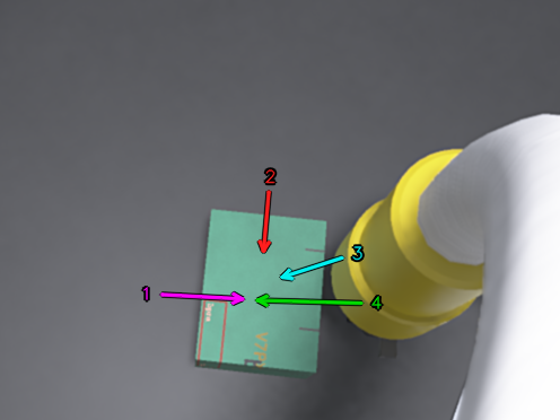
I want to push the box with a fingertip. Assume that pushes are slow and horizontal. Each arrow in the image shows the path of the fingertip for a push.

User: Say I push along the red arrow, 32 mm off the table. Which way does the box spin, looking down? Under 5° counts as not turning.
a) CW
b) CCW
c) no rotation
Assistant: c
